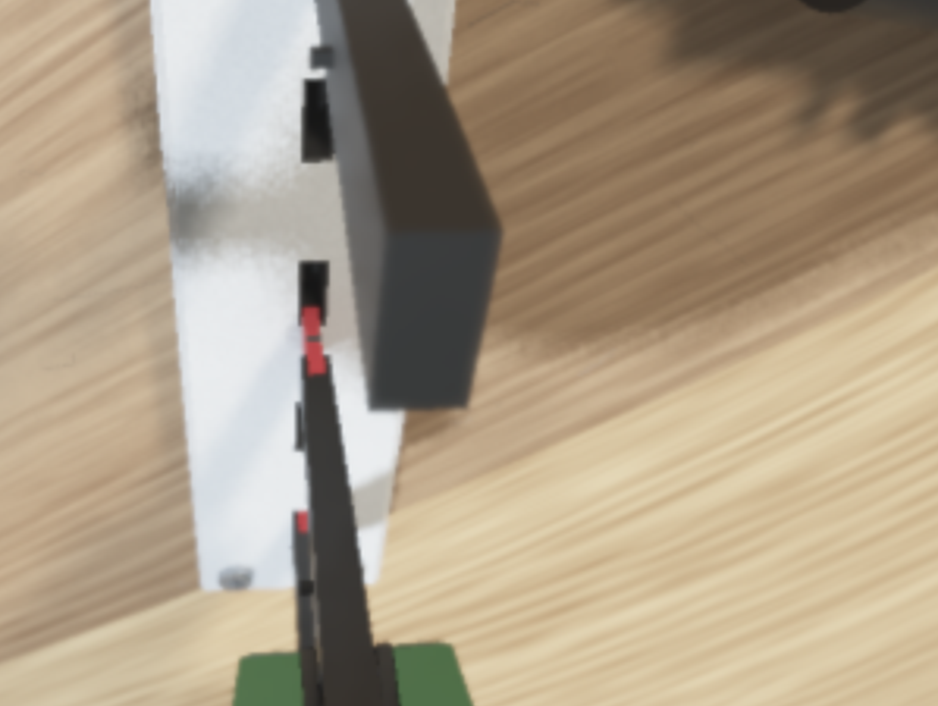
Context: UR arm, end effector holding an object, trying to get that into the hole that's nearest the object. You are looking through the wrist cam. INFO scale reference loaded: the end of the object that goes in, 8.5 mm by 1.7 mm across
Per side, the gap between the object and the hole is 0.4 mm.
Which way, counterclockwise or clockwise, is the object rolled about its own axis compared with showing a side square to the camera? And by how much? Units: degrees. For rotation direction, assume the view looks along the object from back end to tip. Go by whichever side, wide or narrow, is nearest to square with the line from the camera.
5 degrees clockwise
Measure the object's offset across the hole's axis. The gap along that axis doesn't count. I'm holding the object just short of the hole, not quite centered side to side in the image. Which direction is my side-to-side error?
Leftward.
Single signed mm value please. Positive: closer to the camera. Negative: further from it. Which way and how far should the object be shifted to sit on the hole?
5.9
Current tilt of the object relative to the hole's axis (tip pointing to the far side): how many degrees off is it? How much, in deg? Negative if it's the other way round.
0
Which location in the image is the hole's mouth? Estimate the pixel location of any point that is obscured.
[313, 294]
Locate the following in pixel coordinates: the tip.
[309, 332]
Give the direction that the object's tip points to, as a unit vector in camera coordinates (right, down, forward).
[-0.03, -0.74, 0.67]
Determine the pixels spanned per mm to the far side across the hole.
6.4
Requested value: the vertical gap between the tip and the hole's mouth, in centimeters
0.01
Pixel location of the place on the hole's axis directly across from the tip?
[313, 295]
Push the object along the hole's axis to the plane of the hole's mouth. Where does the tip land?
[309, 331]
